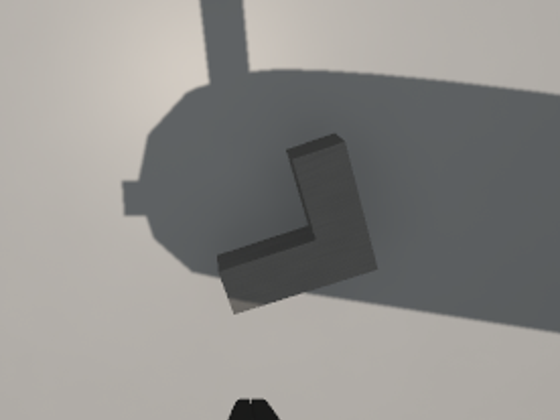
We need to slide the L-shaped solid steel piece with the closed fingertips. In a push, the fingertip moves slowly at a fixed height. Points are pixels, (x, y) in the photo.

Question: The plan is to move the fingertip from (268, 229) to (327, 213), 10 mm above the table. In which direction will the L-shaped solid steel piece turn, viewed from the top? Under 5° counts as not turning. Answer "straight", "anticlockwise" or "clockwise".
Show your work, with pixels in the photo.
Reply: In the photo, it goes mostly right.
The center of mass is at (305, 236).
The push's line passes above the center of mass.
Pushing right, above the center of mass, turns it clockwise.
Answer: clockwise
